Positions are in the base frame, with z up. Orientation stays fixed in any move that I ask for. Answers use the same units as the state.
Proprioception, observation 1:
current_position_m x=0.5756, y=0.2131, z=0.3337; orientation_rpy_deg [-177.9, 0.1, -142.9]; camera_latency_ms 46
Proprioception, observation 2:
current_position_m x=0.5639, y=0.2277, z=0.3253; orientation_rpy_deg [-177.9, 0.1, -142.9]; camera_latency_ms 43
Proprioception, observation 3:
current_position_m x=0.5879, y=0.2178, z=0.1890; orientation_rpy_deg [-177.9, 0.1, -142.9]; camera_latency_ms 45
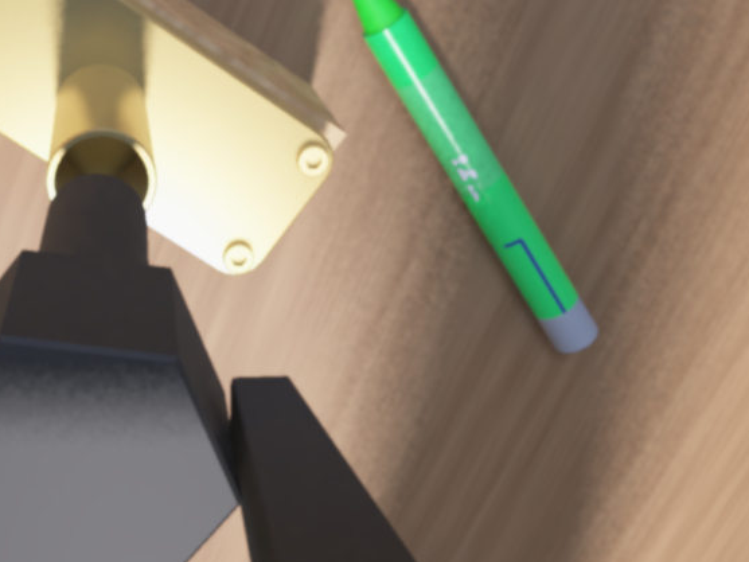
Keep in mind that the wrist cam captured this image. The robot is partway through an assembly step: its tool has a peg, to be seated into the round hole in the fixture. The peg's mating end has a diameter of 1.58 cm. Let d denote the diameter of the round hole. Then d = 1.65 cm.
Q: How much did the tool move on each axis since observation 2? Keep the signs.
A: x=0.0240, y=-0.0099, z=-0.1363
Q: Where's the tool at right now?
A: x=0.5879, y=0.2178, z=0.1890
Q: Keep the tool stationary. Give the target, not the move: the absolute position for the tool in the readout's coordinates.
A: x=0.5879, y=0.2178, z=0.1890
